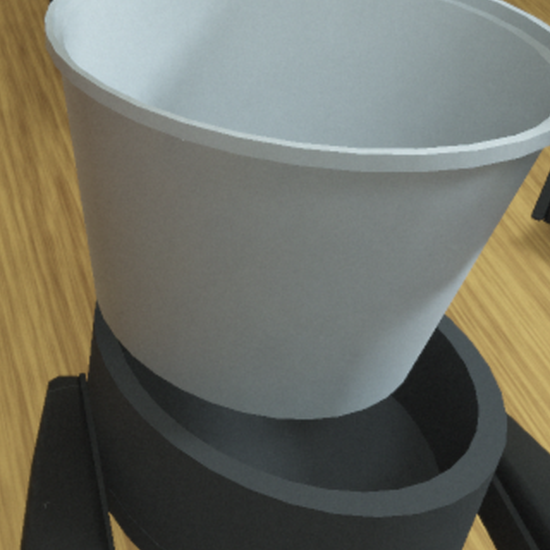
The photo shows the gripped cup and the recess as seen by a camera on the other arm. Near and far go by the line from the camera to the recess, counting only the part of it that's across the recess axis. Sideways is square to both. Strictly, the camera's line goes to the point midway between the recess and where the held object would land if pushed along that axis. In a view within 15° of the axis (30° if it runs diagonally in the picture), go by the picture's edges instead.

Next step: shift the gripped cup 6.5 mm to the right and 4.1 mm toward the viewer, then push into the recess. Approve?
Yes. It's already straight, so go ahead.
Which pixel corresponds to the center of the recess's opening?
[284, 341]
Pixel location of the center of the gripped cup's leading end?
[245, 295]
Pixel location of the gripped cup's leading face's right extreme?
[415, 343]
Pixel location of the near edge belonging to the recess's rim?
[260, 470]
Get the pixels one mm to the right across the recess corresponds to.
7.5
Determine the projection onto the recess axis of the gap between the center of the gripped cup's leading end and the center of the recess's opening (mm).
3.0
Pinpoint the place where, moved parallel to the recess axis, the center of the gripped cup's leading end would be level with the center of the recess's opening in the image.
[242, 310]
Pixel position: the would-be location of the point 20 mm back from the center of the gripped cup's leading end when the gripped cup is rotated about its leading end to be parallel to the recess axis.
[267, 187]
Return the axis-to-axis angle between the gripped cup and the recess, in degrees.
2
